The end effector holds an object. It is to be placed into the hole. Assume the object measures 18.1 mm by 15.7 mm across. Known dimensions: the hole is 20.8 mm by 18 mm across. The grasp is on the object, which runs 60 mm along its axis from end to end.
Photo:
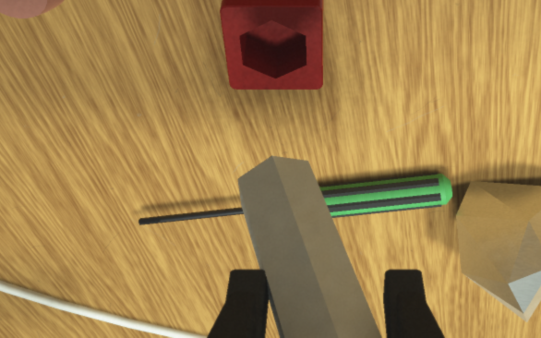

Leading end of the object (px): (273, 179)
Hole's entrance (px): (273, 50)
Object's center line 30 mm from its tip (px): (315, 299)
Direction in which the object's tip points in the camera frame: [-0.32, -0.61, 0.72]
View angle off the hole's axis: 39 deg
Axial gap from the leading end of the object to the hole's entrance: 45.6 mm
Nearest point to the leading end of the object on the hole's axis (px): (260, 181)
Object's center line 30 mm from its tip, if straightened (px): (262, 307)
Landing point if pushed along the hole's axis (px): (283, 48)

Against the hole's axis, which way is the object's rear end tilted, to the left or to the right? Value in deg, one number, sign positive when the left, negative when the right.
-19

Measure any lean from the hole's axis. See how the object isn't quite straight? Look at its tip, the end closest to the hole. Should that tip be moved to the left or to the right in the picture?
Right

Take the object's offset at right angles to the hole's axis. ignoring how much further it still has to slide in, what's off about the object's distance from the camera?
it's too close

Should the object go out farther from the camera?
Yes

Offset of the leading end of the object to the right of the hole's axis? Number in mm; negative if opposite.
2.7

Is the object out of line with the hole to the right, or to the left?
right
